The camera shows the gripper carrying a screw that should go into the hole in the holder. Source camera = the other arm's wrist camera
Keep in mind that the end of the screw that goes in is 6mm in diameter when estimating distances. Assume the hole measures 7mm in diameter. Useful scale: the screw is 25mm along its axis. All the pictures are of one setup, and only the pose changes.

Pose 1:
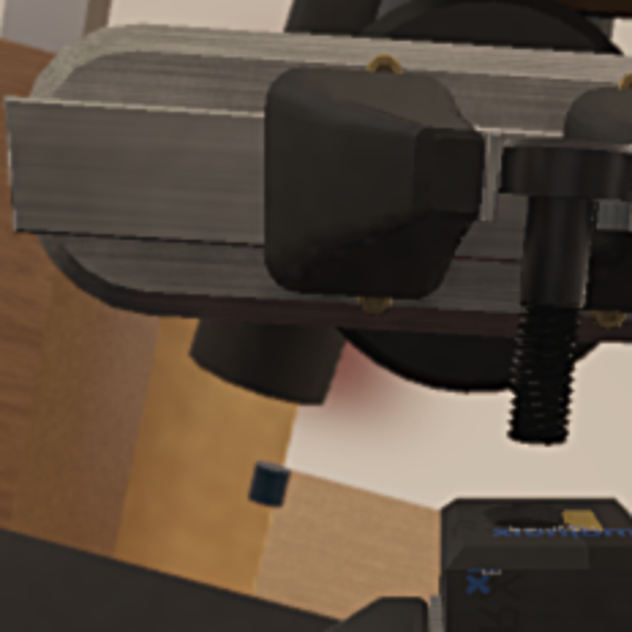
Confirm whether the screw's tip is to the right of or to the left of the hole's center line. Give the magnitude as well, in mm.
right, 0.7 mm

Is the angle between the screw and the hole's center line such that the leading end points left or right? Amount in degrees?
left, 3°

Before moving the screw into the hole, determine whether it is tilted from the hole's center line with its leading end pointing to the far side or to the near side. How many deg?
0°
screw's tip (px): (537, 439)
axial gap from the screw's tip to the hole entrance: 9.3 mm

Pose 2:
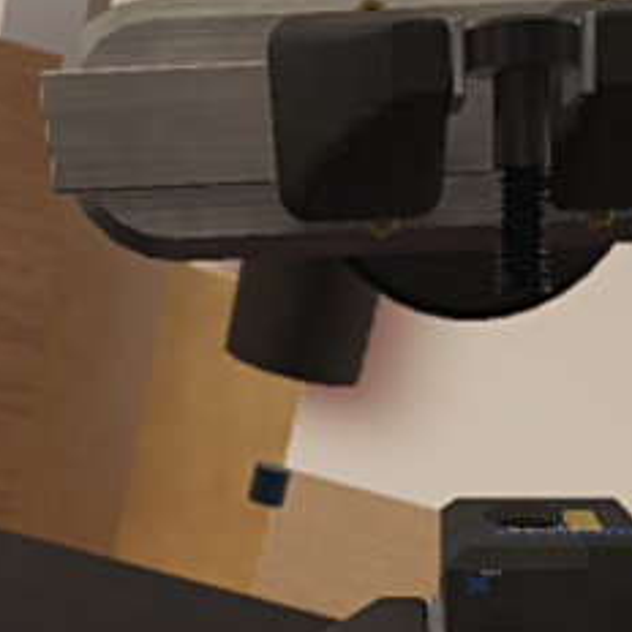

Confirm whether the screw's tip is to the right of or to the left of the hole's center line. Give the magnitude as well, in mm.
left, 1.3 mm

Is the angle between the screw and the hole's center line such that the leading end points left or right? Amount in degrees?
right, 2°

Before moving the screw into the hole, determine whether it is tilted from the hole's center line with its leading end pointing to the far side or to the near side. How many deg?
0°
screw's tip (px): (522, 292)
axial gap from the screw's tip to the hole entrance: 21.5 mm

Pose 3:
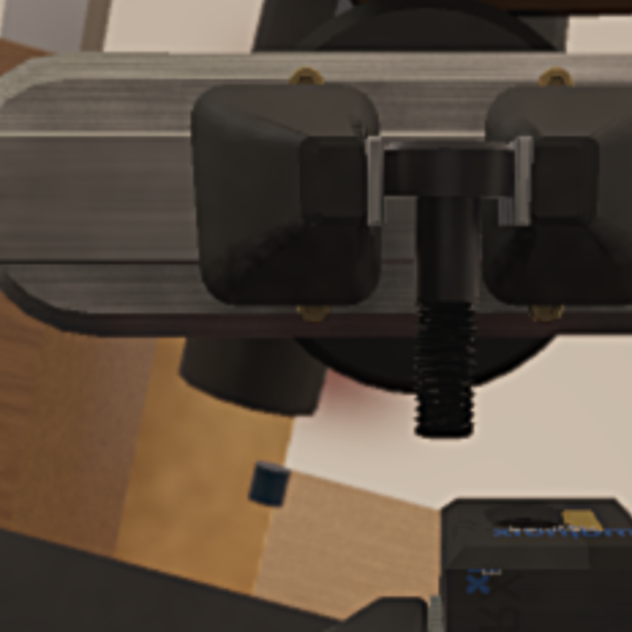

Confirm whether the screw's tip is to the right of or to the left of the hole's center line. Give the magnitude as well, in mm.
left, 8.3 mm

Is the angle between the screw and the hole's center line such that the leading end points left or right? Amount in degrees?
0°

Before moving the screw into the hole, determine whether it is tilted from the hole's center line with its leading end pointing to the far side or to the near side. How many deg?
0°
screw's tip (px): (444, 434)
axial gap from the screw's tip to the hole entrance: 9.4 mm
